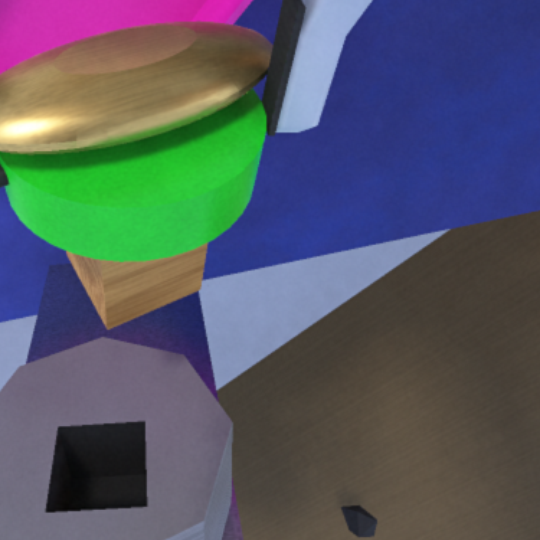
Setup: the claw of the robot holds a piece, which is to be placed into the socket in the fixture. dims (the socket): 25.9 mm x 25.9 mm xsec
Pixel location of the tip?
(131, 274)
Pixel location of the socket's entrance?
(98, 463)
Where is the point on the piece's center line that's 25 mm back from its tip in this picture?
(130, 203)
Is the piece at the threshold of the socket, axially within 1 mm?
no
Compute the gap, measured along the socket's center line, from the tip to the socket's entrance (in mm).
49.5
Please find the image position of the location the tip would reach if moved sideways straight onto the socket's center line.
(70, 325)
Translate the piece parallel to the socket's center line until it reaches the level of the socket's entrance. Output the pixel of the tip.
(147, 408)
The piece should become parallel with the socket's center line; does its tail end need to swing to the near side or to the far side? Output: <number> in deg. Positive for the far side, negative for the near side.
17
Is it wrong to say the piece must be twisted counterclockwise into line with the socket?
Yes
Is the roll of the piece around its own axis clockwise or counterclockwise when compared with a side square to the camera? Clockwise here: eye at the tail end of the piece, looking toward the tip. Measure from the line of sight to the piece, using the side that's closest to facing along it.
counterclockwise
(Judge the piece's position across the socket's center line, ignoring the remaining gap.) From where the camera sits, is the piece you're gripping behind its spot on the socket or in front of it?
Behind
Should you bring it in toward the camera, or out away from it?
In toward the camera
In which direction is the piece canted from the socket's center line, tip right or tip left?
left
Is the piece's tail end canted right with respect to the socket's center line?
yes
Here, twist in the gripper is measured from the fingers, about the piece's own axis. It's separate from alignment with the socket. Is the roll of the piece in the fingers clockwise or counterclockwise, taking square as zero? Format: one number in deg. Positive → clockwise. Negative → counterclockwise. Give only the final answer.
-26
